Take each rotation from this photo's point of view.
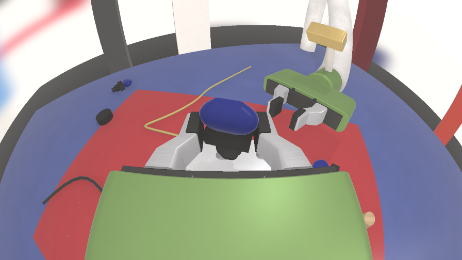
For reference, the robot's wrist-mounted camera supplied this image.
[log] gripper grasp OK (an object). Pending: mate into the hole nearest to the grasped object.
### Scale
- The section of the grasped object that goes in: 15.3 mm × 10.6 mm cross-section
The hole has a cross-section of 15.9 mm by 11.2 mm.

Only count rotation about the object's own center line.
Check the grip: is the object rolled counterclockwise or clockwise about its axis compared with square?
Clockwise
